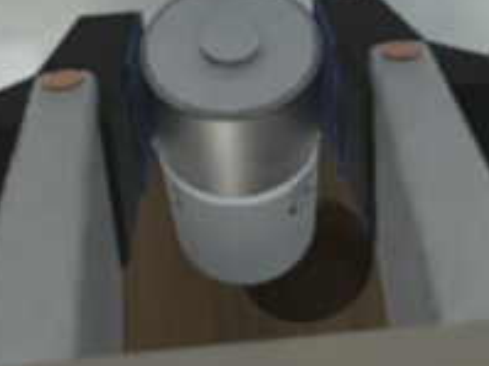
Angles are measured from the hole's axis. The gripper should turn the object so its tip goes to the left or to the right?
So the tip goes to the right.
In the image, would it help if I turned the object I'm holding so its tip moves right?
Yes
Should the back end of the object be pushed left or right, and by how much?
Left, 8°
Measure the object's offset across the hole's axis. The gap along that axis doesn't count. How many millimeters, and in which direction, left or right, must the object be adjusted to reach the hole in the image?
8 mm, right
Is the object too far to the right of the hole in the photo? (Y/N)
N
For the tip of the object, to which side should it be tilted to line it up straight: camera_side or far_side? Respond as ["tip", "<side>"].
["tip", "camera_side"]
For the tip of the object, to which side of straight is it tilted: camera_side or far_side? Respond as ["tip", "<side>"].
["tip", "far_side"]
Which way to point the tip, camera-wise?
Toward the camera.
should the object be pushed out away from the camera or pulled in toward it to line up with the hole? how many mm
pulled in toward the camera, 5 mm
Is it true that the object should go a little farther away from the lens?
No
